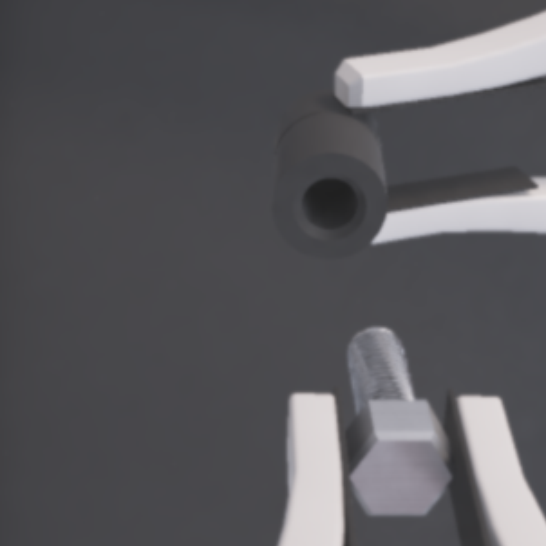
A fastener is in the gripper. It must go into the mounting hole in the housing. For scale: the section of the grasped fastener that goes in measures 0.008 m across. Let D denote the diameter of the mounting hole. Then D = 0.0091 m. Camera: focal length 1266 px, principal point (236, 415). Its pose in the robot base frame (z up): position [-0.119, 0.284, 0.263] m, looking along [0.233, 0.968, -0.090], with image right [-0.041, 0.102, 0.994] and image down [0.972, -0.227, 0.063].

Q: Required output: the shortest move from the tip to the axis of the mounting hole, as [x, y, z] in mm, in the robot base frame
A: [-6.8, -3.0, -6.1]

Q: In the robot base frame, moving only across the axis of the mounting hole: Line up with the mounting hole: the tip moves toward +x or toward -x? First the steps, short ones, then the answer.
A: Move to the right ≈ -5.2 mm, along [-0.13, 0.02, 0.99]
Move further from the camera ≈ -8.1 mm, along [0.93, 0.35, 0.12]
x: -5.2 × -0.13 + -8.1 × 0.93 = -6.9 mm
Final answer: -x

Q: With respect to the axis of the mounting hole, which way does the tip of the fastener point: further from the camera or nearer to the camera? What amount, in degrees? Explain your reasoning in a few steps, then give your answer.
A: If it were straight, the fastener would be seen about 31° from end-on
It's seen about 30° from end-on
Its rear end leans 31 - 30 = 1° nearer to the camera, so its tip points further from the camera
Final answer: further, 1°

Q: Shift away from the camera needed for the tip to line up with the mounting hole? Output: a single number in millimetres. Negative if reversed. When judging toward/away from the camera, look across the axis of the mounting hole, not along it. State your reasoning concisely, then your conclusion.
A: Tip at (374, 351), mounting hole at (330, 207)
Gap along the axis ≈ 32.4 mm
Pushed straight in, it lands at (365, 249)
Its miss has a component of 45.2 px further from the camera
Scale that way ≈ 5.6 px/mm
Offset = 45.2 / 5.6 = 8.1 mm
Final answer: -8.1

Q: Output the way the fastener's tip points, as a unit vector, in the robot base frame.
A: [-0.32, 0.94, -0.12]

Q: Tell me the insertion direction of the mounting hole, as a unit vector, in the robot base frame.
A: [-0.35, 0.93, -0.07]
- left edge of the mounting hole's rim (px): (301, 209)
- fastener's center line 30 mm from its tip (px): (399, 470)
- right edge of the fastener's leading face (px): (401, 348)
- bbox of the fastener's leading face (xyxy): [347, 327, 401, 374]
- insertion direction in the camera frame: [0.04, -0.56, 0.83]
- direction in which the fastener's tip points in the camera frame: [-0.01, -0.53, 0.85]
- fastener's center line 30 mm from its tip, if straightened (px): (386, 475)
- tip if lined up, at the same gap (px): (334, 304)
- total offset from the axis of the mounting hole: 9.6 mm
